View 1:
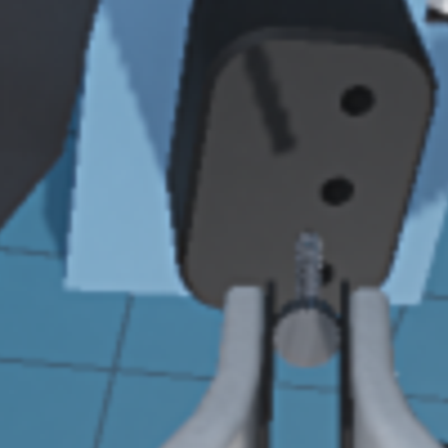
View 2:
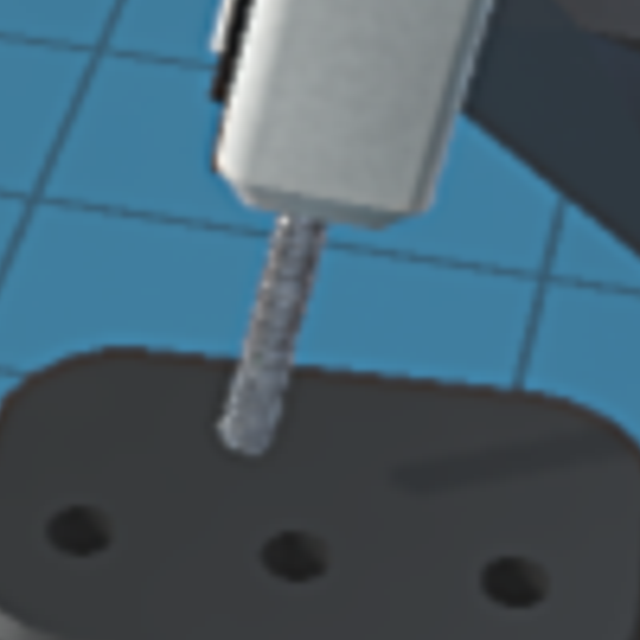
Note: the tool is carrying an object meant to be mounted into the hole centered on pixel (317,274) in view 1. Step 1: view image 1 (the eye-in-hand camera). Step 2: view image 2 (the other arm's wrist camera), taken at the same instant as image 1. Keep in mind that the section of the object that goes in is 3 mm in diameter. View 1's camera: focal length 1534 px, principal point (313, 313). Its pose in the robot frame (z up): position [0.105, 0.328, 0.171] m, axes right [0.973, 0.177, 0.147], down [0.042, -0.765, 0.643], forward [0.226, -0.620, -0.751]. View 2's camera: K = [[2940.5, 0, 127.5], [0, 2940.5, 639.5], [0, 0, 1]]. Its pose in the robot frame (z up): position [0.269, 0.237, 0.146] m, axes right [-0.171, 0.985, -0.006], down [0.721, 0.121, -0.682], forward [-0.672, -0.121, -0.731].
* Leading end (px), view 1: (308, 241)
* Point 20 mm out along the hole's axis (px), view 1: (343, 383)
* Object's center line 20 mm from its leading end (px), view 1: (307, 324)
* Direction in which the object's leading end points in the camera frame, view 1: [0.01, -0.48, 0.88]
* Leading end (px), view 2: (244, 439)
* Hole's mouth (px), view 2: (81, 530)
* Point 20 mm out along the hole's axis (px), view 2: (74, 267)
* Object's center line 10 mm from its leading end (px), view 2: (283, 294)
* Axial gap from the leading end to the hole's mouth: 5.4 mm
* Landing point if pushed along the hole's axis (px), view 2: (242, 506)
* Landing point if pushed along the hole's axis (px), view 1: (302, 214)
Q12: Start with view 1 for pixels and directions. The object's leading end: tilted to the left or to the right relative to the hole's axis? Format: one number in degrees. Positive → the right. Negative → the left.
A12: 6.3
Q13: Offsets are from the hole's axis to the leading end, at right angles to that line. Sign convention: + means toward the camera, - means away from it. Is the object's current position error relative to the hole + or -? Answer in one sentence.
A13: The error is +.
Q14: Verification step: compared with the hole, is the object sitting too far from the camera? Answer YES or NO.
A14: NO
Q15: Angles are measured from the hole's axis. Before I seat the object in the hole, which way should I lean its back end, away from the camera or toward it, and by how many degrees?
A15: Away from the camera, by 13.2 degrees.
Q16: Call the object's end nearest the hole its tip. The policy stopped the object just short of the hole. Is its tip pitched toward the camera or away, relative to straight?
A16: Its tip is pitched away from the camera.
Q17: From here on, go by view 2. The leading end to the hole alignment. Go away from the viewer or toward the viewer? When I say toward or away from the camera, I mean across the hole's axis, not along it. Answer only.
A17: Toward
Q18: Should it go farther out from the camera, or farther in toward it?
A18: Farther in toward the camera, 2.1 mm.
